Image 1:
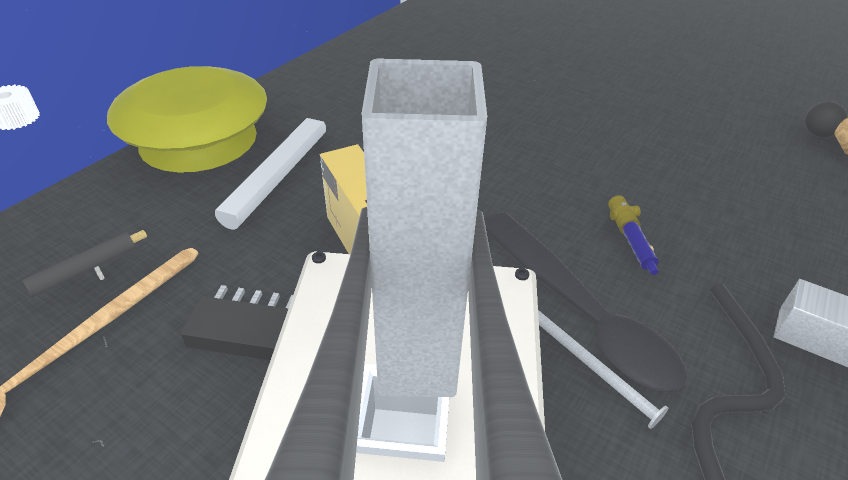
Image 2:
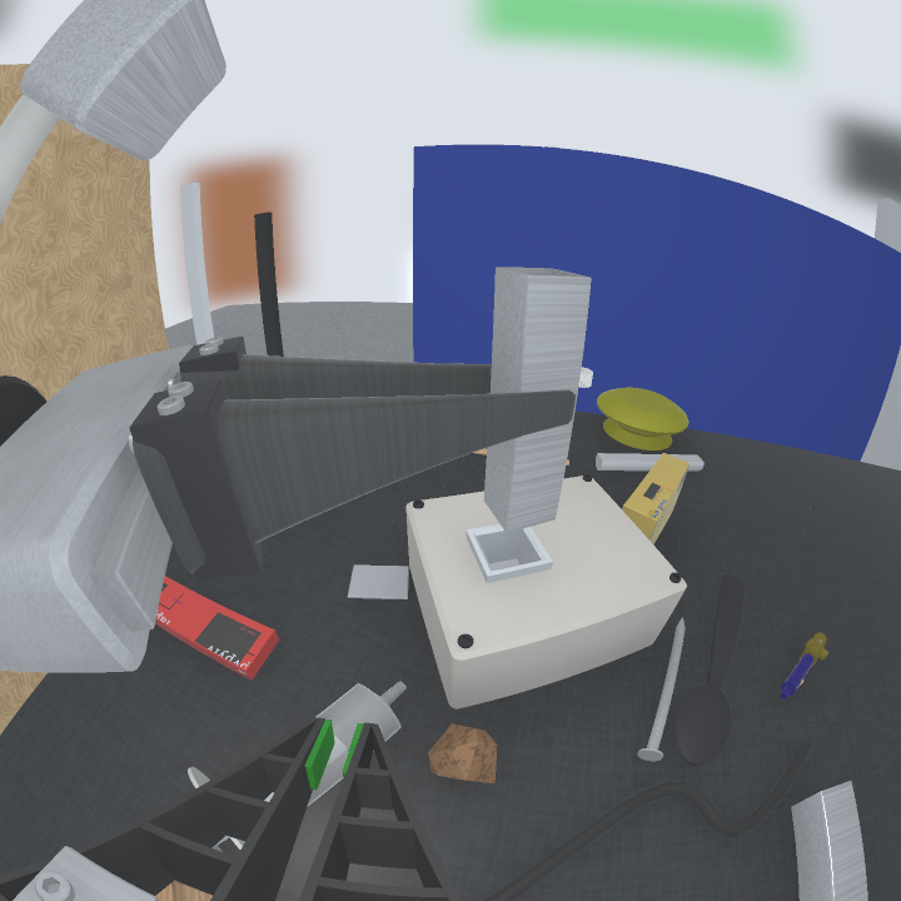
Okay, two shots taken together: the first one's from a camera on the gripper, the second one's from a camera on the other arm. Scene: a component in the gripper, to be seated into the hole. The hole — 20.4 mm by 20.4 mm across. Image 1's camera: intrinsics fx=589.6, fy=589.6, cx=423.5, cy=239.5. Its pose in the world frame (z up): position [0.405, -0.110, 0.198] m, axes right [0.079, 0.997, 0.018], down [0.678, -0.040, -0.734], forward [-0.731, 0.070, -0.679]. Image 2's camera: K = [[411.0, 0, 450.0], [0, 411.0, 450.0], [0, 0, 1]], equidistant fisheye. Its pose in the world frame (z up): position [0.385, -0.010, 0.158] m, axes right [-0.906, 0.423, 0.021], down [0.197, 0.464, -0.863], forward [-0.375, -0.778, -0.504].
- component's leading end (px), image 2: (519, 508)
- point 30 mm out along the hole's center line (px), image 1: (401, 342)
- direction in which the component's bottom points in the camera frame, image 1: [-0.02, 0.72, 0.69]
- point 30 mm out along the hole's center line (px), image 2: (517, 483)
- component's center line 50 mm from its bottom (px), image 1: (421, 222)
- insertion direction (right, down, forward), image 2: [-0.02, 0.86, 0.50]
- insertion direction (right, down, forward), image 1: [-0.02, 0.73, 0.68]

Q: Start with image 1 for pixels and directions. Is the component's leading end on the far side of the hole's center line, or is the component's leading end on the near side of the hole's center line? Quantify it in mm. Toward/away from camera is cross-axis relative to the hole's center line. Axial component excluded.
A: near side, 1 mm
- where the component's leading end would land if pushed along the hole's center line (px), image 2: (512, 553)
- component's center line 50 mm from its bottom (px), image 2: (534, 375)
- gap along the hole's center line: 22 mm
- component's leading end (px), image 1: (418, 363)
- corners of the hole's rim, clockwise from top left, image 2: (476, 533), (522, 525), (542, 557), (492, 568)
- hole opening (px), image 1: (401, 406)

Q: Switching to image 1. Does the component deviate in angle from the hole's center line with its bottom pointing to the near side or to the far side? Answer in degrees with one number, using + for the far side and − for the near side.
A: 1

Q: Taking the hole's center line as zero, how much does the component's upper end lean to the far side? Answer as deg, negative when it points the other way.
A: -1
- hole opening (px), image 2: (508, 545)

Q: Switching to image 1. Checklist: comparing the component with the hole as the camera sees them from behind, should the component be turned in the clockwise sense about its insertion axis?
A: Yes

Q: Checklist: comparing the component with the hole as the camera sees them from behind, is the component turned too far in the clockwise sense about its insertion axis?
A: No
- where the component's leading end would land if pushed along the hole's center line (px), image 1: (417, 408)

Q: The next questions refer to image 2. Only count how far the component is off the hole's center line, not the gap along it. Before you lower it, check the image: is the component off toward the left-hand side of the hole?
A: No
